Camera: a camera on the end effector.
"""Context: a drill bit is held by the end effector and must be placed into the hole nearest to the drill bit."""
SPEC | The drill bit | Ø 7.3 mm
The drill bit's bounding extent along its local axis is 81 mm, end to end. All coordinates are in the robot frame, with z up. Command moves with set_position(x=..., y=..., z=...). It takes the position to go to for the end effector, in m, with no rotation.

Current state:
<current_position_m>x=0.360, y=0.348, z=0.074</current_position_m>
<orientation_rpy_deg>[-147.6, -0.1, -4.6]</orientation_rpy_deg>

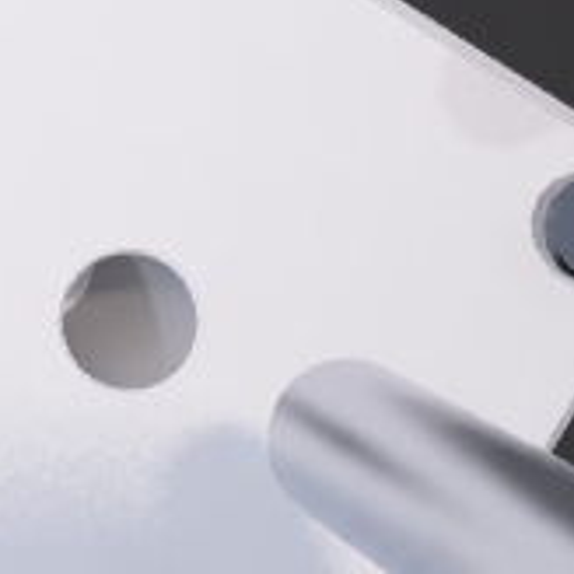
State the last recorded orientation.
[-147.6, -0.1, -4.6]
